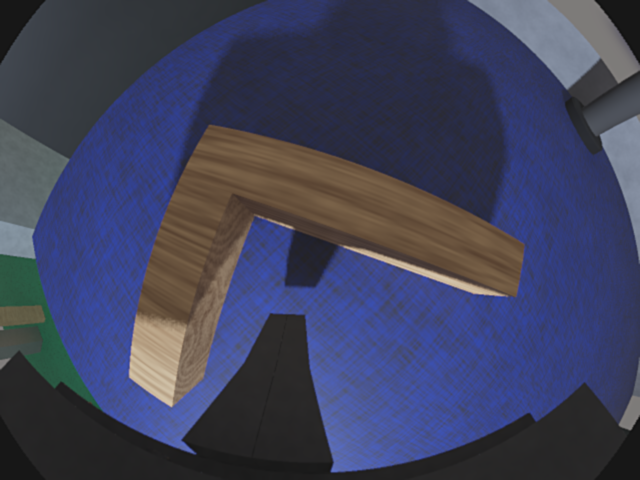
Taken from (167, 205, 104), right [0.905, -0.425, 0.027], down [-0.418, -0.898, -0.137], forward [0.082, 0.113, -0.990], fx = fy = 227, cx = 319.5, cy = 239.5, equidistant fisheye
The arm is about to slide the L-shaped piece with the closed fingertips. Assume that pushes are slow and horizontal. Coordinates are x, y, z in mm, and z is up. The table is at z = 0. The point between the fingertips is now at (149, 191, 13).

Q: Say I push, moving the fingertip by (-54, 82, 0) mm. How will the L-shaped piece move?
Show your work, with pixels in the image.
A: The push goes from (288, 320) to (137, 204).
In the image, it goes mostly left.
The center of mass is at (295, 249).
The push's line passes below the center of mass.
Pushing left, below the center of mass, turns it clockwise.
Answer: It slides, and turns clockwise by about 25° (seen from above).
